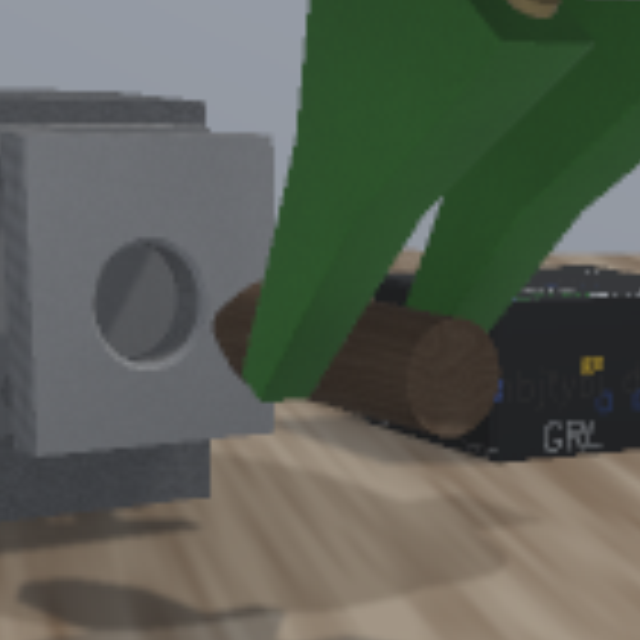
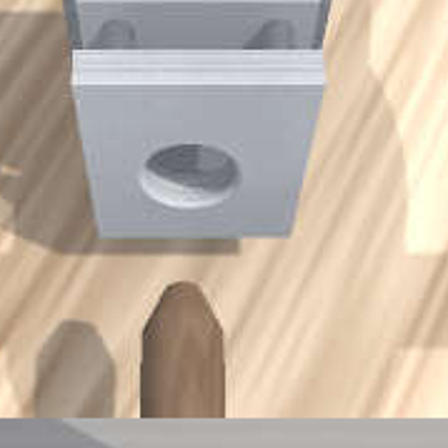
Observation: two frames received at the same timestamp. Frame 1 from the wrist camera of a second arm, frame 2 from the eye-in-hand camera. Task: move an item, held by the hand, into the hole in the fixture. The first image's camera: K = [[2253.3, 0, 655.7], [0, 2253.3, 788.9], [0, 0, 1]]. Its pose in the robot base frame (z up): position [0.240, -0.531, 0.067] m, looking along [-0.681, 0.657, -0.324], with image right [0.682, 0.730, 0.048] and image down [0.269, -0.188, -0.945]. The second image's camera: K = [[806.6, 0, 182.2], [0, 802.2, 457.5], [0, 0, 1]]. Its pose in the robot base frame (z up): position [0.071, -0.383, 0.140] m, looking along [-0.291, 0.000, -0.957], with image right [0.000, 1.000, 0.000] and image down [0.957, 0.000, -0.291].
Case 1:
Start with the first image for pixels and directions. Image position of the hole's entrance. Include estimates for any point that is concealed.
(150, 304)
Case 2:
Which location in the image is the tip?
(232, 326)
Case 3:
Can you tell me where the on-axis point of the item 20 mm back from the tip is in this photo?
(331, 349)
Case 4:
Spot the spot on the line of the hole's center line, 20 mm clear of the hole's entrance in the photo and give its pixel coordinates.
(240, 325)
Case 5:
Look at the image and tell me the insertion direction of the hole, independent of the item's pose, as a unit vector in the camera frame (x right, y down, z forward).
[-0.68, -0.27, 0.68]
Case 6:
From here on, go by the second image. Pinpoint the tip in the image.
(182, 290)
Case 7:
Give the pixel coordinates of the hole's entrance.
(190, 177)
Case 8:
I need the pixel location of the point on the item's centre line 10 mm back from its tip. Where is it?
(182, 350)
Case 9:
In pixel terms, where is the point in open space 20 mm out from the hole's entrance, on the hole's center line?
(190, 289)
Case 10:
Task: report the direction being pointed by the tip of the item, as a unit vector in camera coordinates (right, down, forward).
[0.00, -0.96, 0.29]
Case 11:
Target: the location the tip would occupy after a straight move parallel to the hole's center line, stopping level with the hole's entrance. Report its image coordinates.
(182, 177)
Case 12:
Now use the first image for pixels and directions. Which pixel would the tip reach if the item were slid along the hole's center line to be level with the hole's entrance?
(142, 305)
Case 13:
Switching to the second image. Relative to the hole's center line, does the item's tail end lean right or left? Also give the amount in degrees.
0°
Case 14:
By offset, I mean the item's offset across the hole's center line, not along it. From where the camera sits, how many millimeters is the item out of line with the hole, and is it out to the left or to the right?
1.2 mm, to the left
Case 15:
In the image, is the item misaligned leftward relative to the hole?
Yes
